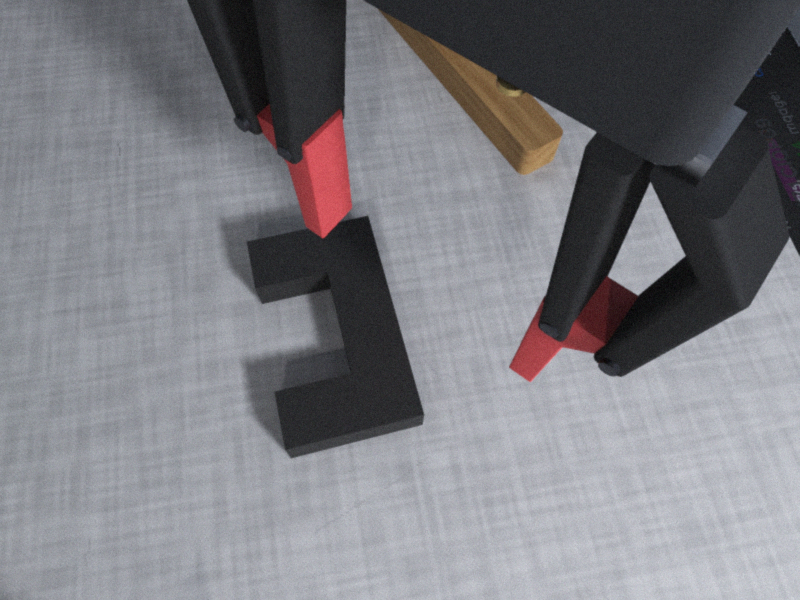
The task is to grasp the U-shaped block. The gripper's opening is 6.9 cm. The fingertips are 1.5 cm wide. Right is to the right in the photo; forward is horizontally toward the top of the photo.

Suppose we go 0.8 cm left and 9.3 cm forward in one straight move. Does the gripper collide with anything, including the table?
No
